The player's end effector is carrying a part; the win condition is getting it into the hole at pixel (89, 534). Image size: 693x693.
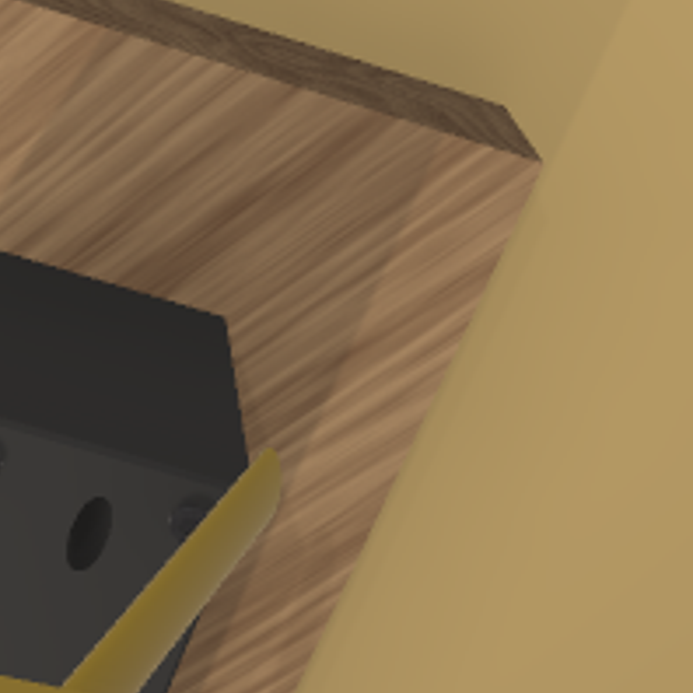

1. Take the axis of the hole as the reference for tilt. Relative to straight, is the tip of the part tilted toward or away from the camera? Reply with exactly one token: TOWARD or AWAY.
AWAY
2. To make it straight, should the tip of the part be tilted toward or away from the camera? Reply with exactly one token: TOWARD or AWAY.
TOWARD
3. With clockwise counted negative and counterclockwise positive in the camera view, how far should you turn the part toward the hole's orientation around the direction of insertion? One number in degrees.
-18°
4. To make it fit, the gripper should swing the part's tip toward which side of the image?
Left
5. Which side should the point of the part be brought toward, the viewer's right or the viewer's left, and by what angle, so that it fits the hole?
The viewer's left, 20°
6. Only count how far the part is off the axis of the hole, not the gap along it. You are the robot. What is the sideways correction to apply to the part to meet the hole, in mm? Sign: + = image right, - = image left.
-20.0 mm
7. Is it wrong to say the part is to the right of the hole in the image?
No
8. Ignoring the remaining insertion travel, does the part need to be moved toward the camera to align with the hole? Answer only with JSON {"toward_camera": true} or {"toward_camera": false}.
{"toward_camera": false}
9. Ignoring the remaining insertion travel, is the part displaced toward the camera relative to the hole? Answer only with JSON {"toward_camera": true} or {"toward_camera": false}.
{"toward_camera": true}
